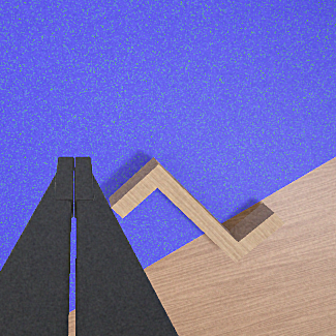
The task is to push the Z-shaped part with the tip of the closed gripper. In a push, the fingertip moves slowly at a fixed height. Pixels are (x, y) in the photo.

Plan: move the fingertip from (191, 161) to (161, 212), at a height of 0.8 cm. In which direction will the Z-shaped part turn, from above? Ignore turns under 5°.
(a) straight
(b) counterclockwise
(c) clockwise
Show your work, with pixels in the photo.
In the photo, it goes mostly down.
The center of mass is at (195, 210).
The push's line passes left of the center of mass.
Pushing down, left of the center of mass, turns it counterclockwise.
Answer: b
